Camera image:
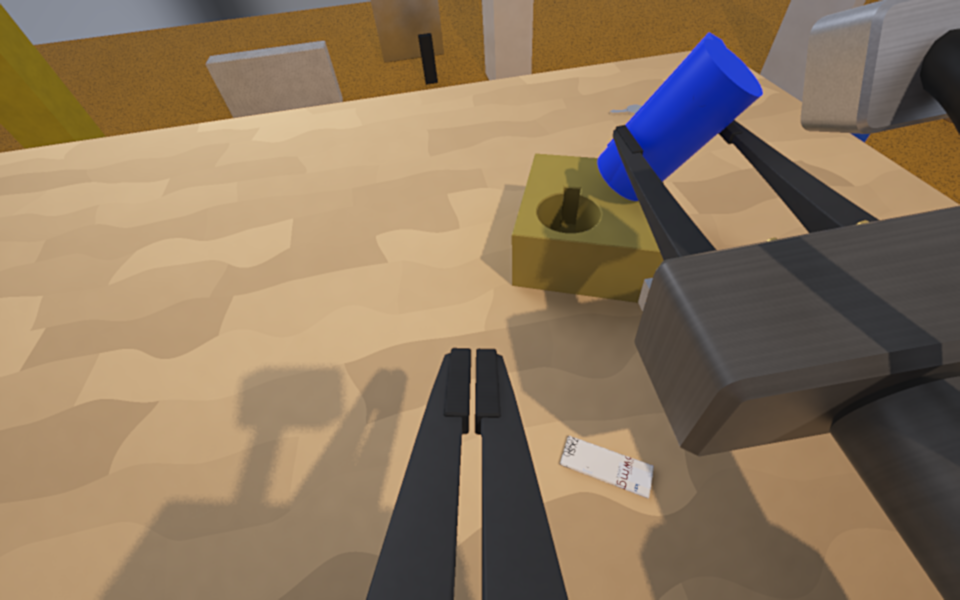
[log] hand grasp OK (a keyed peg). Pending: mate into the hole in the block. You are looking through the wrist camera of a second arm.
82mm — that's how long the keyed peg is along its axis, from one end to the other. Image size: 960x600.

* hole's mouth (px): (568, 211)
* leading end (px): (622, 176)
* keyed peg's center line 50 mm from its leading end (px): (683, 116)
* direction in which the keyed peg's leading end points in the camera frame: [-0.44, 0.46, 0.77]
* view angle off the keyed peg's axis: 63°
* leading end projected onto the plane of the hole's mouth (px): (619, 189)

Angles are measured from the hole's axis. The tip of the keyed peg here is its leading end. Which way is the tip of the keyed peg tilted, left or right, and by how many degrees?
Left, 31 degrees

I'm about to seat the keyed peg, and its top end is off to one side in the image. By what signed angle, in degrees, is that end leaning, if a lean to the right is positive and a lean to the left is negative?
31°

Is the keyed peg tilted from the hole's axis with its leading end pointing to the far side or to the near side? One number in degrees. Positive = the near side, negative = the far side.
-1

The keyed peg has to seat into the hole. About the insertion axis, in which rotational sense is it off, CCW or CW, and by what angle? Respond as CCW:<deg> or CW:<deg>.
CCW:21

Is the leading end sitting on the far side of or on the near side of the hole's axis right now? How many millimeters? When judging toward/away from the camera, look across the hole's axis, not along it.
far side, 30 mm
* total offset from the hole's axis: 43 mm
